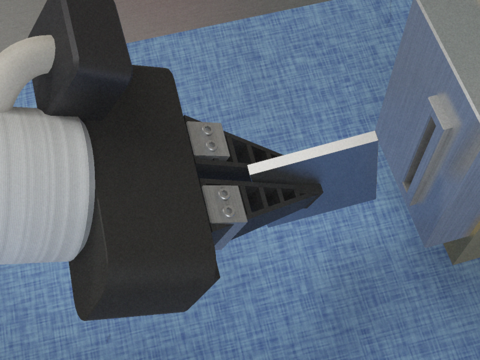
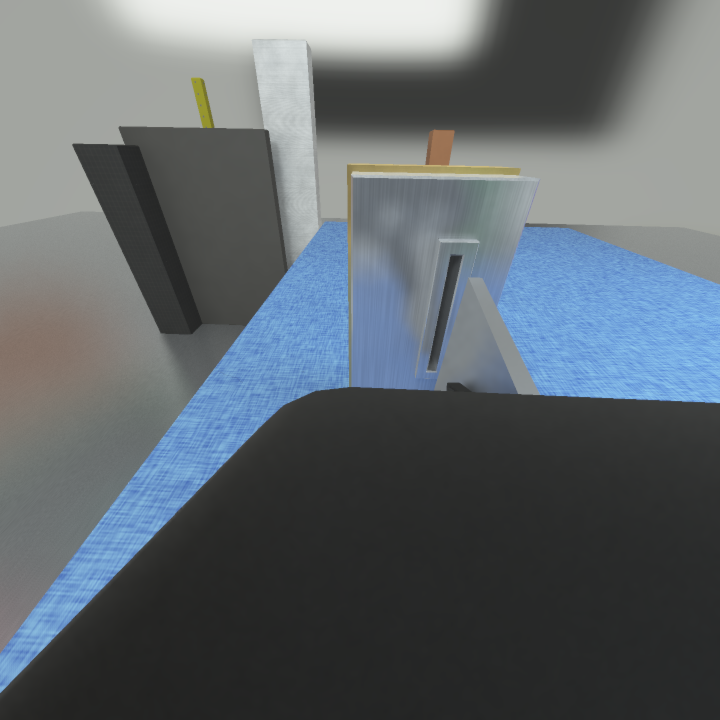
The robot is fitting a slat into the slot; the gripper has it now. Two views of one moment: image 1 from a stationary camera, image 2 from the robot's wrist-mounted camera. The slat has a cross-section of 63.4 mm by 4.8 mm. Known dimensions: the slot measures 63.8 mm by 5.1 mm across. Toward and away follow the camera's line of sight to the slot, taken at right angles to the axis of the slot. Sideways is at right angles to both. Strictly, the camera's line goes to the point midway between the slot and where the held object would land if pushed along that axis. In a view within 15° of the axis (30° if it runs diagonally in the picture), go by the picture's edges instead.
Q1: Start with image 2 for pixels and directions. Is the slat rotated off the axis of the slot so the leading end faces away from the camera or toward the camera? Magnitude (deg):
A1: toward, 5 degrees
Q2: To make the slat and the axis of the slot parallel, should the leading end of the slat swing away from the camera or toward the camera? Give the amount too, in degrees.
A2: away, 5 degrees
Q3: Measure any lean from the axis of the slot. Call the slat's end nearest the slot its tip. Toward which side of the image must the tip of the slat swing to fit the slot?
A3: Left
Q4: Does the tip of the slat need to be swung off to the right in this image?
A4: No.
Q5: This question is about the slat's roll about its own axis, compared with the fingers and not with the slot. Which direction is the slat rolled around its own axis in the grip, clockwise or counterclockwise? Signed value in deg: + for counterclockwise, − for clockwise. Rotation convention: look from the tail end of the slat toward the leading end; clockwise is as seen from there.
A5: 0
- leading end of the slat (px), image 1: (375, 167)
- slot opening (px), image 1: (417, 156)
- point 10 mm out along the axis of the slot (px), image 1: (397, 162)
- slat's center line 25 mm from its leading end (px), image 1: (323, 181)
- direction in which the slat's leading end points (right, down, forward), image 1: [0.96, -0.26, -0.05]
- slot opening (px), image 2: (442, 321)
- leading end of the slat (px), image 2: (453, 343)
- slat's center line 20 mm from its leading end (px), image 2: (462, 377)
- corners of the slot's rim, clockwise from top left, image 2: (451, 255), (462, 255), (436, 371), (427, 371)
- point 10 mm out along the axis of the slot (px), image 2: (447, 331)
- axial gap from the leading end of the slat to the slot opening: 21 mm
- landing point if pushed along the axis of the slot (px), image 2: (442, 321)
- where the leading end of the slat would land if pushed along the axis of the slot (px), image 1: (417, 156)
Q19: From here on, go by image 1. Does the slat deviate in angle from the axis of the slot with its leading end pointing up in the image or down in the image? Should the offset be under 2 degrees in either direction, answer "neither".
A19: neither
